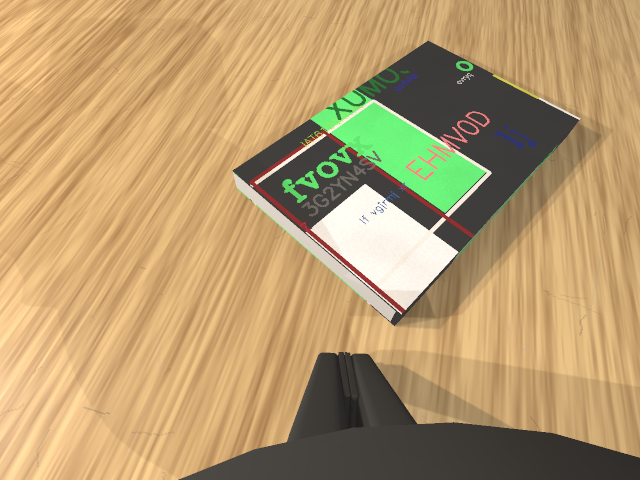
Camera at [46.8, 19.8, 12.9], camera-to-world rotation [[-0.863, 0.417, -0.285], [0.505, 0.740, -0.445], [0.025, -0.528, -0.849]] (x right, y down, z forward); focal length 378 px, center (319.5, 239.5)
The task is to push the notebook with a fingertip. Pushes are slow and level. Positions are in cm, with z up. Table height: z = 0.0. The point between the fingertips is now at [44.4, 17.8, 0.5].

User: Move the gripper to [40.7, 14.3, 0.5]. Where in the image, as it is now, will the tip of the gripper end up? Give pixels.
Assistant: [374, 238]

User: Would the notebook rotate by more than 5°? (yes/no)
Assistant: no

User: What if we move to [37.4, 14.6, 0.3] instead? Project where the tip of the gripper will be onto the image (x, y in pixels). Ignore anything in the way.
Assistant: [445, 213]
